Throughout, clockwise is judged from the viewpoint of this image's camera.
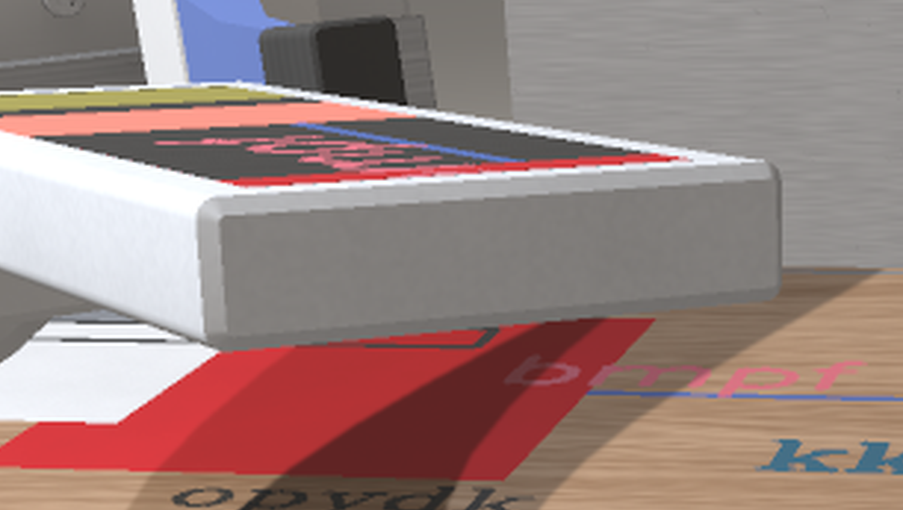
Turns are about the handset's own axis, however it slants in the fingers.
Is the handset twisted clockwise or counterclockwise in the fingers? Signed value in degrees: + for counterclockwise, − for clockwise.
-5
